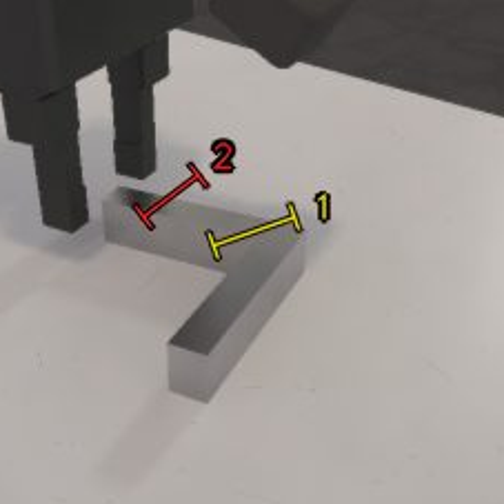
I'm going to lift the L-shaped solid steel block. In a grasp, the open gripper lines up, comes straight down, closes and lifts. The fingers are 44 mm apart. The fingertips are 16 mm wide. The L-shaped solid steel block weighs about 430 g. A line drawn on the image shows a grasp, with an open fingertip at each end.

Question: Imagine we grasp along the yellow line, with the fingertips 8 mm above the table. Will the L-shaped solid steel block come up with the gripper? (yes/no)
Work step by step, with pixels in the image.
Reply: Open fingertips: (213, 245) and (294, 217)
Way in: a finger hits the L-shaped solid steel block at (209, 219).
Answer: no
